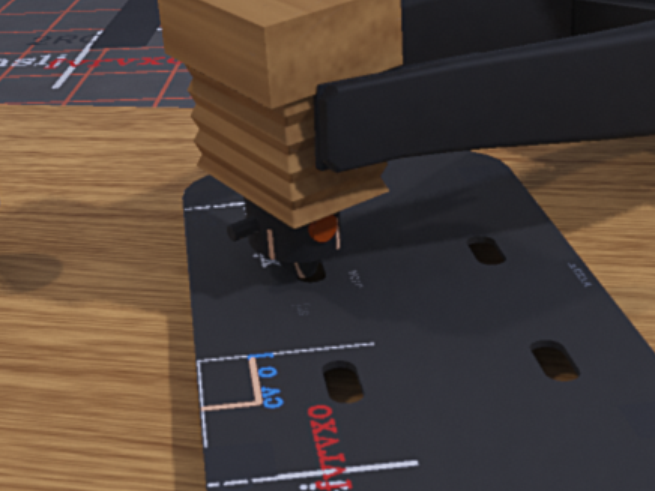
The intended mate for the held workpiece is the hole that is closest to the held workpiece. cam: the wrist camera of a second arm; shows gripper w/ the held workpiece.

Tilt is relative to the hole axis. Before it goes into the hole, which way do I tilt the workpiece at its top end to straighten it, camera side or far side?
Far side
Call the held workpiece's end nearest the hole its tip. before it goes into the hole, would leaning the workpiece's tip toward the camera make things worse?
no
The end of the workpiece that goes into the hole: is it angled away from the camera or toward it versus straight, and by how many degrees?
Away from the camera, 4.9°
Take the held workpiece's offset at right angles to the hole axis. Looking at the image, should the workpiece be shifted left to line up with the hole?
No
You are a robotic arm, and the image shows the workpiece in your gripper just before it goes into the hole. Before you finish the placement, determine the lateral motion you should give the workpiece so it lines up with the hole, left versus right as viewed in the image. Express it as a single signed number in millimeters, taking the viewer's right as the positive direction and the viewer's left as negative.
+3 mm
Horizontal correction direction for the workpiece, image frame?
right
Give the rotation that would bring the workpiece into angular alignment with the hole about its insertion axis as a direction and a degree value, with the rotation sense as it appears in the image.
clockwise 27.6 deg
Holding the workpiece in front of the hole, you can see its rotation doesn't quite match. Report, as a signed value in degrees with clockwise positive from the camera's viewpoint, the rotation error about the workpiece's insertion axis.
-27.6 degrees
